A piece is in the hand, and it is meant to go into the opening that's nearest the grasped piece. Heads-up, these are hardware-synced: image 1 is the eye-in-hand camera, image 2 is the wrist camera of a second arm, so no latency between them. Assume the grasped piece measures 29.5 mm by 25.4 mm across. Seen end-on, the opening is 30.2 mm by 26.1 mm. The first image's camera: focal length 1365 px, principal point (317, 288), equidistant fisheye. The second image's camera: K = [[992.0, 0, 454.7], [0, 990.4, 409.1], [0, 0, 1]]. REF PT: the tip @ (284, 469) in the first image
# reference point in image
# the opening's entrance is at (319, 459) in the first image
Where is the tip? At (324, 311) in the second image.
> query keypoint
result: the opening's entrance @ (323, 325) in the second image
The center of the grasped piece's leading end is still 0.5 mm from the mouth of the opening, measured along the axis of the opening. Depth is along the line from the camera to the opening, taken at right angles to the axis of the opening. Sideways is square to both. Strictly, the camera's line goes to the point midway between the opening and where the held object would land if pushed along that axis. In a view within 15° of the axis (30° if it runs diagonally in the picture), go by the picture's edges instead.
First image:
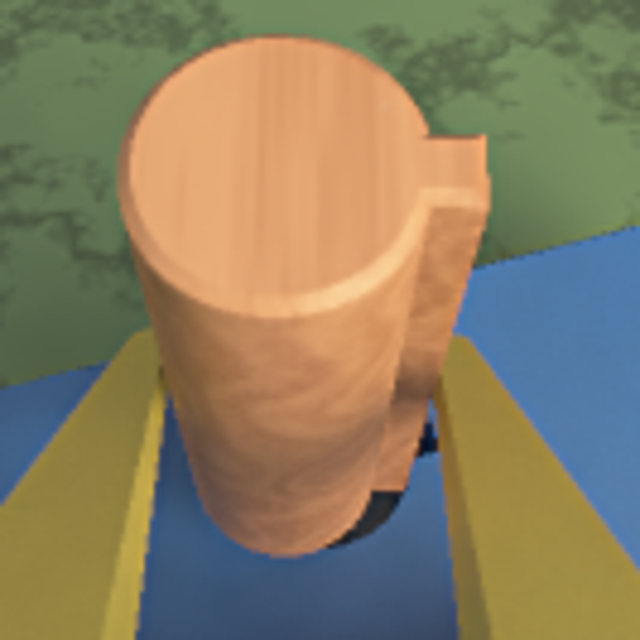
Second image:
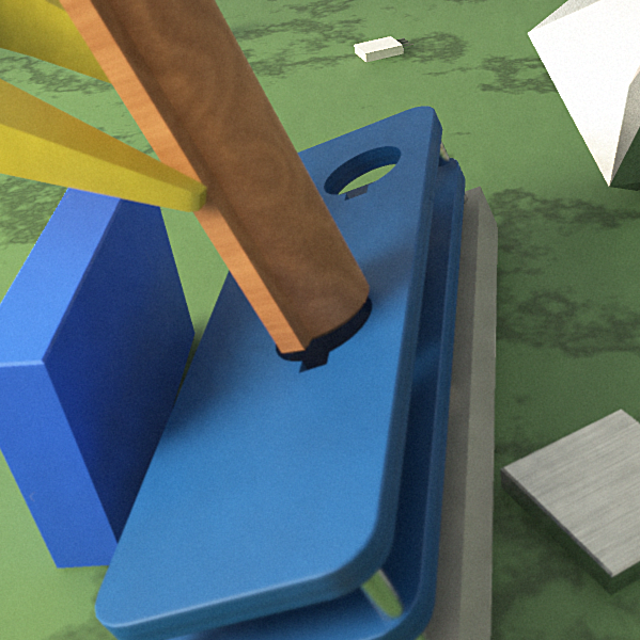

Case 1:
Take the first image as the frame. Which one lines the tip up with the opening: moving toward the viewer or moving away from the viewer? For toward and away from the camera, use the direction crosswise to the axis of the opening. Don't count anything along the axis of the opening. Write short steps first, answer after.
The first image: tip at (284, 469), opening at (319, 459)
The second image: tip at (324, 311), opening at (323, 325)
Let g be the gap along the axis, d the offset away from the first image's camera, and s the offset to the right in the first image
s ≈ -4.8 mm
In the first image it looks -2.3 mm out along the axis: 0.28 g + 0.96 d + 0.04 s = -2.3
In the second image it looks 2.8 mm out along the axis: 0.89 g - 0.34 d - 0.31 s = 2.8
Solving: g = 0.6 mm, d = -2.4 mm
Answer: away
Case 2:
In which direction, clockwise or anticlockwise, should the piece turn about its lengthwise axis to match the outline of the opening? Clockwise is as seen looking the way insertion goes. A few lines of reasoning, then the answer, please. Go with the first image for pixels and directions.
Across its tip, its midline runs from (189, 468) to (379, 470)
Matched to the opening, that would run from (192, 495) to (375, 444)
So it's rolled about 17° clockwise
Answer: anticlockwise
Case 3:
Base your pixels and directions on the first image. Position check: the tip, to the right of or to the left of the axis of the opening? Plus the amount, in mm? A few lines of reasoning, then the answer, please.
Tip at (284, 469), opening at (319, 459)
Gap along the axis ≈ 0.5 mm
Pushed straight in, it lands at (284, 470)
Its miss has a component of 33.4 px to the left
Scale that way ≈ 7.03 px/mm
Offset = 33.4 / 7.03 = 4.8 mm
Answer: 4.8 mm left
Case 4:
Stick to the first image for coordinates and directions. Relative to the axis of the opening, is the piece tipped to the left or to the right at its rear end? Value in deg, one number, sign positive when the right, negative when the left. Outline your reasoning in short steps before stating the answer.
Tip at (284, 469)
50 mm back along its center line: (280, 348)
If it were straight, that would be at (295, 342)
The difference has a component of 13.3 px to the left
At about 9.34 px/mm, that's 13.3 / 9.34 = 1.4 mm
Its rear end leans asin(1.4 / 50) = 2° that way, so its tip points to the right
Answer: -2
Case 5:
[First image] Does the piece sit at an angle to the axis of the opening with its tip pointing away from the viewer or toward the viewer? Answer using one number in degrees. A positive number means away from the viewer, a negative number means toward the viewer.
1
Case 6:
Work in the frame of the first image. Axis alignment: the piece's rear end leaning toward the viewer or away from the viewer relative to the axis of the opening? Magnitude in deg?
1° toward
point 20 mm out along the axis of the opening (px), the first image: (326, 415)
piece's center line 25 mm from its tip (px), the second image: (274, 226)
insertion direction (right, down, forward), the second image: [0.39, 0.72, 0.58]
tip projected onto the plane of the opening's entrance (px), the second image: (325, 313)
